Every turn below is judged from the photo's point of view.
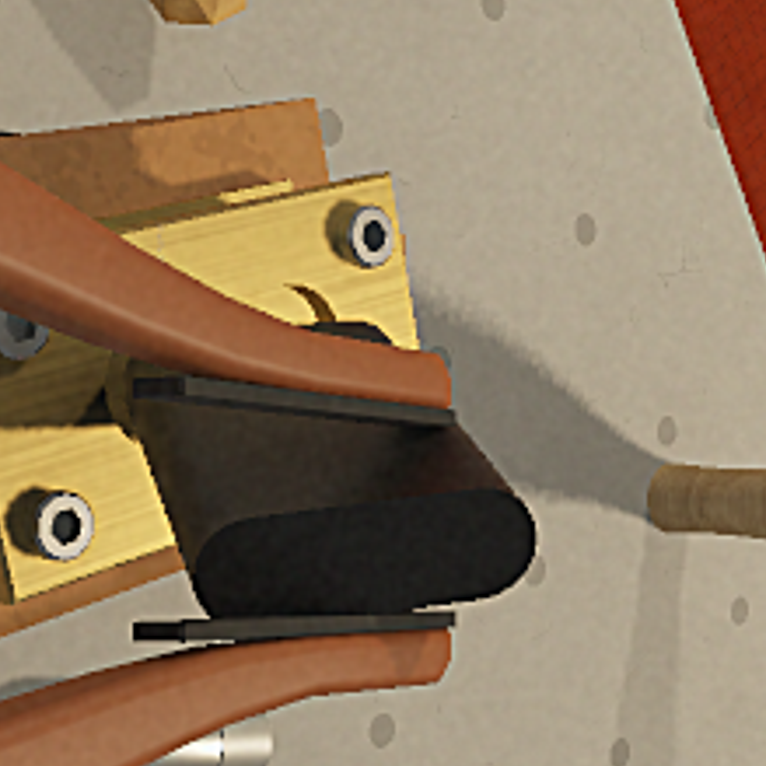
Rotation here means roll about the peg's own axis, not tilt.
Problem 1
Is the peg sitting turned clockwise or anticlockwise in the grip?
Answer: anticlockwise
